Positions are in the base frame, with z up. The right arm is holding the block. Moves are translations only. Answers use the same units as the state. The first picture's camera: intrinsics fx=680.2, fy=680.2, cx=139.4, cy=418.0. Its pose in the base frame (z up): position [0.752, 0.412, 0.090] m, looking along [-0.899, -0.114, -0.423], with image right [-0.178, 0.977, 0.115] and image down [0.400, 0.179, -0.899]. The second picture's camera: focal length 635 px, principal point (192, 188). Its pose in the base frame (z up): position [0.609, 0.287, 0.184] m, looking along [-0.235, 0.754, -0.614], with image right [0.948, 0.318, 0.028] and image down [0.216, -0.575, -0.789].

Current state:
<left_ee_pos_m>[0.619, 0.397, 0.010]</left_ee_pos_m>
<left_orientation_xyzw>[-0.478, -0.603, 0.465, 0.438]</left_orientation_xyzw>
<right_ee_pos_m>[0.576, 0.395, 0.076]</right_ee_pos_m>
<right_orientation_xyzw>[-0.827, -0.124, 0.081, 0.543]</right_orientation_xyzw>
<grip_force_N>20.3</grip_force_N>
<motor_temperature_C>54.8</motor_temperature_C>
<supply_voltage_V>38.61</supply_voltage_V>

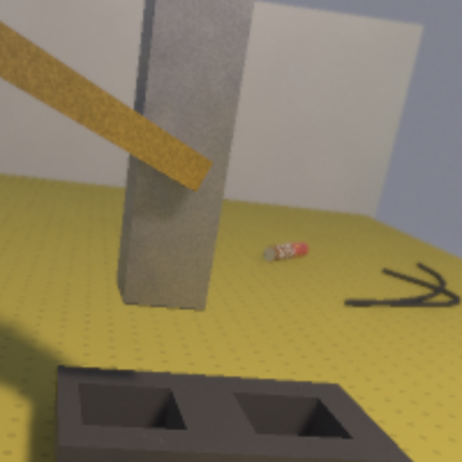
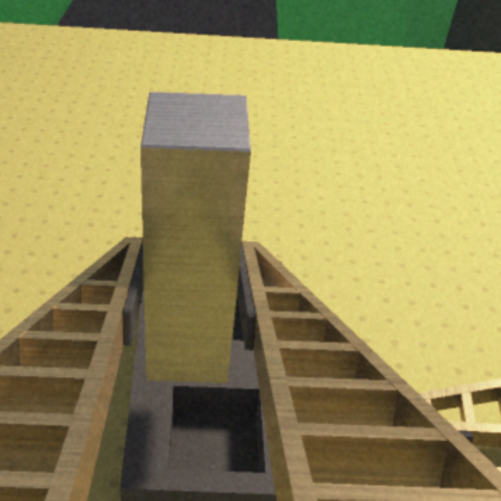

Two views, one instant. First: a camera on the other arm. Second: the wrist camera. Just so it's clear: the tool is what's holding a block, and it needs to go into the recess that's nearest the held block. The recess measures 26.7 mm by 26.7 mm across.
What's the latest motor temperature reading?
54.8 C

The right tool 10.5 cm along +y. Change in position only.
[0.000, 0.105, 0.000]
